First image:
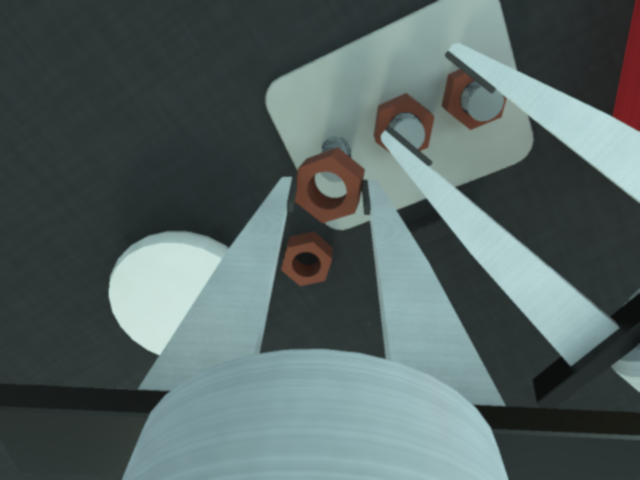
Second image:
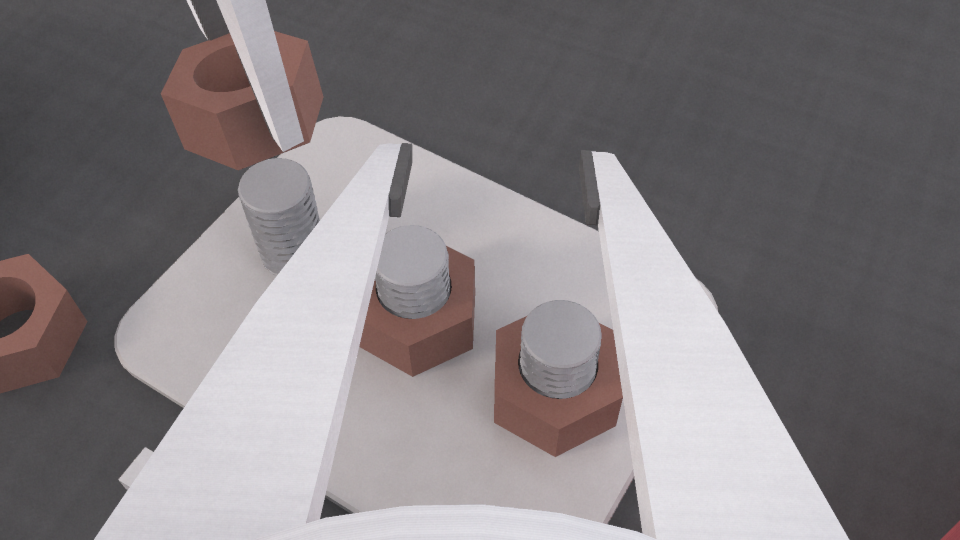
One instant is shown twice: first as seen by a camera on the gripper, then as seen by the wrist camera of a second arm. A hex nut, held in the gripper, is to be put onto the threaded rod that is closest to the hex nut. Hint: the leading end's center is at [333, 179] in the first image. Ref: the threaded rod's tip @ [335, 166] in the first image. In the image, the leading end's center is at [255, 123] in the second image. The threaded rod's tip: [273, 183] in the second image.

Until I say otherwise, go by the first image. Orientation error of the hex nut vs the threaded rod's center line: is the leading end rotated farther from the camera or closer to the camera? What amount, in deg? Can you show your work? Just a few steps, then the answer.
Leading end at [333, 179]
10 mm back along its center line: [328, 187]
If it were straight, that would be at [333, 188]
The difference has a component of 0.0 px closer to the camera
At about 2.27 px/mm, that's 0.0 / 2.27 = 0.0 mm
Its back end leans asin(0.0 / 10) = 0° that way
So: 0°
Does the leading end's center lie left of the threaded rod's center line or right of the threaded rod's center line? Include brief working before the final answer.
Leading end at [333, 179], threaded rod at [335, 166]
Gap along the axis ≈ 17.8 mm
Pushed straight on, it lands at [333, 166]
Its miss has a component of 2.0 px left
Scale that way ≈ 2.14 px/mm
Offset = 2.0 / 2.14 = 0.9 mm
So: left
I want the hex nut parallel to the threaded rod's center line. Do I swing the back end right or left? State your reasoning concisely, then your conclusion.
Leading end at [333, 179]
10 mm back along its center line: [328, 187]
If it were straight, that would be at [333, 188]
The difference has a component of 4.8 px left
At about 2.42 px/mm, that's 4.8 / 2.42 = 2.0 mm
Its back end leans asin(2.0 / 10) = 12° that way, so its leading end points right
So: right
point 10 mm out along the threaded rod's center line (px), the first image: [335, 174]
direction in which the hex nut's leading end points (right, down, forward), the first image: [0.23, -0.44, 0.87]
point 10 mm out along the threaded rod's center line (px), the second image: [264, 152]
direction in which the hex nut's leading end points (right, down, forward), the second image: [0.12, 0.69, 0.71]
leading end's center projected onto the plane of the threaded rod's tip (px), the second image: [272, 180]
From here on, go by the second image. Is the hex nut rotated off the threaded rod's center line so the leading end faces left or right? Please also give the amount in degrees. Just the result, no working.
3° right
